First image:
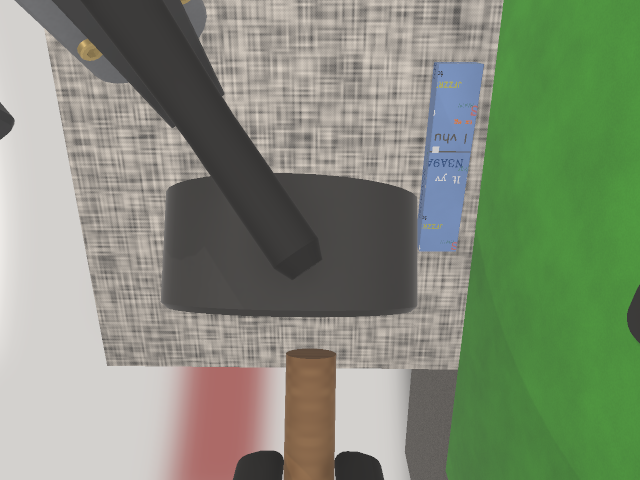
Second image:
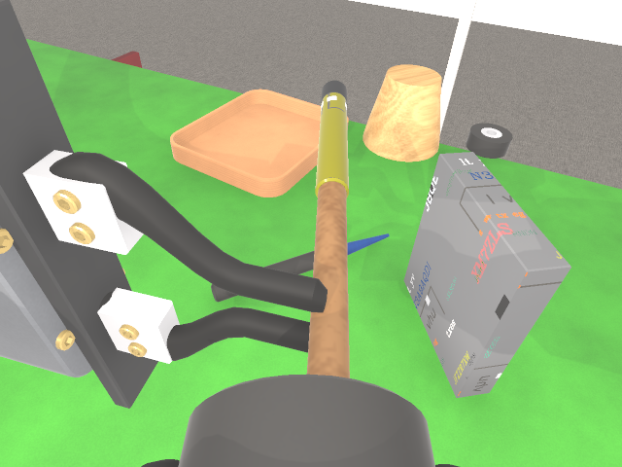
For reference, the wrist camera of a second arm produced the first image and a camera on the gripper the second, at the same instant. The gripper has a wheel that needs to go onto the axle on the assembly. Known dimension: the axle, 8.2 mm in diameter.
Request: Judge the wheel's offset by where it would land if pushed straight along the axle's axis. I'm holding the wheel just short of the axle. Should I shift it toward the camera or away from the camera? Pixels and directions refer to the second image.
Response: I should shift it away from the camera.
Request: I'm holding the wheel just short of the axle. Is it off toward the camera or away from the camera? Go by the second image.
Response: It's off toward the camera.
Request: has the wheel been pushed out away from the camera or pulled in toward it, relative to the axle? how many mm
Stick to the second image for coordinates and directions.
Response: pulled in toward the camera, 3 mm
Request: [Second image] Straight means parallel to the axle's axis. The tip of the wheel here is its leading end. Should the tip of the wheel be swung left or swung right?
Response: It should be swung right.
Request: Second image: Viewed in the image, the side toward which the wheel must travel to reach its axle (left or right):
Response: Right
